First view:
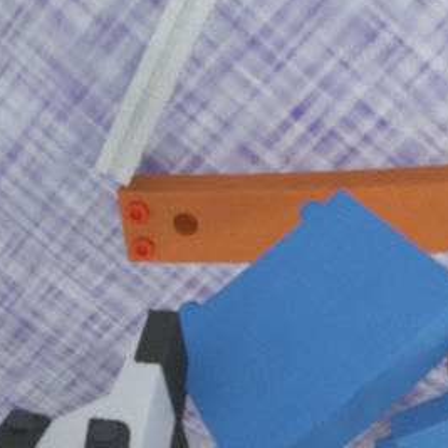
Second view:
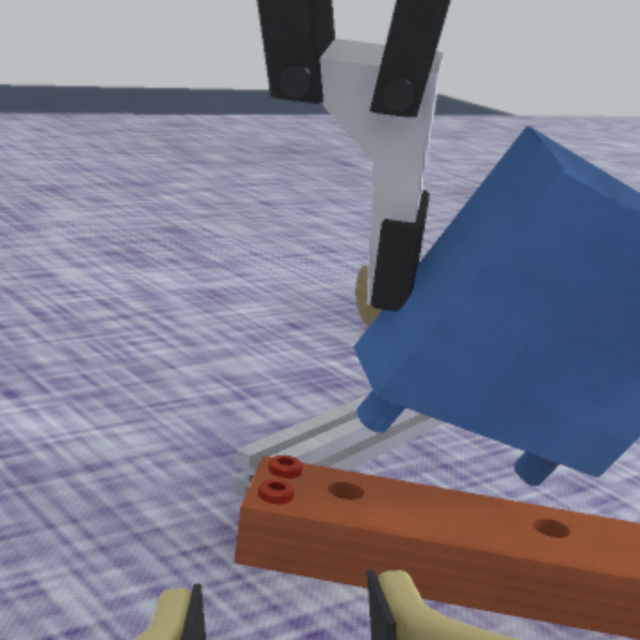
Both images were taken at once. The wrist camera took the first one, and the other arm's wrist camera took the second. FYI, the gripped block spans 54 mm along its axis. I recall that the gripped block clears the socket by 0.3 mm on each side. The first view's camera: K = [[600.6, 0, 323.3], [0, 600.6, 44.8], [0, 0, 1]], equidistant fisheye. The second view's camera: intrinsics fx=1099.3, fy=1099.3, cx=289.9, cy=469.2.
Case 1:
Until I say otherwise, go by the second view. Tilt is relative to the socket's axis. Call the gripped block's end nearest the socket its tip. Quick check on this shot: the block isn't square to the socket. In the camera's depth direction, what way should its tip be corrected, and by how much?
Toward the camera, 3°
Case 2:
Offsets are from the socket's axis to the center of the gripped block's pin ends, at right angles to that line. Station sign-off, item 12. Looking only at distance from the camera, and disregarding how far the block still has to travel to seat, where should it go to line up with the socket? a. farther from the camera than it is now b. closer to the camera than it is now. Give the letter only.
a
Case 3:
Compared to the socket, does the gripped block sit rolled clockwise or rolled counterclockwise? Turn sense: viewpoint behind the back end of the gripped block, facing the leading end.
counterclockwise
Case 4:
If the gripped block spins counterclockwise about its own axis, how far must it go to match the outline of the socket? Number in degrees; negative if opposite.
-30
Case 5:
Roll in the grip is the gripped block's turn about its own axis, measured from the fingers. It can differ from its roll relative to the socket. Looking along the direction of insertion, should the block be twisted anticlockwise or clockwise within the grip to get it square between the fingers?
clockwise
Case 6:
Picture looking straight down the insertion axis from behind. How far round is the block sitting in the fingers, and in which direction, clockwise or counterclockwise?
29° counterclockwise
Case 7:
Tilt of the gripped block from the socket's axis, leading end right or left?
left
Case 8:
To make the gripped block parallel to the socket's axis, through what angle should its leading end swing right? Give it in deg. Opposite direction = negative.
28
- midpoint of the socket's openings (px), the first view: (258, 224)
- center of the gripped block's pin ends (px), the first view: (249, 260)
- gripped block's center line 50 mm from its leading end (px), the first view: (361, 391)
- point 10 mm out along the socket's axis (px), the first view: (256, 242)
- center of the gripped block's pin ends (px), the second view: (451, 450)
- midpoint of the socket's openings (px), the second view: (448, 509)
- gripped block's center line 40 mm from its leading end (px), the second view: (603, 282)
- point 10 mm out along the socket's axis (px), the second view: (457, 462)
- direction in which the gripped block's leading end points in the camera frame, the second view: [-0.55, 0.67, 0.50]
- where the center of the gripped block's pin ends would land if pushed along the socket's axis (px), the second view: (438, 514)
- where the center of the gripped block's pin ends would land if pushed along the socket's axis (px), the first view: (252, 233)
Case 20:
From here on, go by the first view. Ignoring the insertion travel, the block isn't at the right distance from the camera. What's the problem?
It's too far from the camera.
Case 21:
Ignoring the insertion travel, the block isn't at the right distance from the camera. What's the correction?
Bring it closer to the camera.
